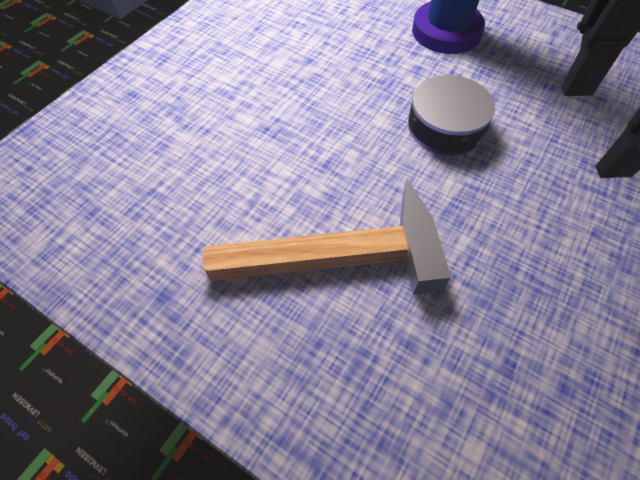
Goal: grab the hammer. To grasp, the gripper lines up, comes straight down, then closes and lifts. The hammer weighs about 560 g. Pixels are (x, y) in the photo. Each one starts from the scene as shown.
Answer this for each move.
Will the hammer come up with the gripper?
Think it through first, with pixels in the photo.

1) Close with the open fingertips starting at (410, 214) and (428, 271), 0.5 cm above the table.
Way in: a finger hits the hammer at (423, 261).
Answer: No

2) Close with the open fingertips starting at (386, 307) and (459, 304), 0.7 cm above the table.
Way in: clear.
Between the pads: nothing. They close 0.4 cm to the side of it.
Answer: No

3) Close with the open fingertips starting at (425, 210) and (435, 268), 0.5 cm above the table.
Way in: a finger hits the hammer at (430, 256).
Answer: No
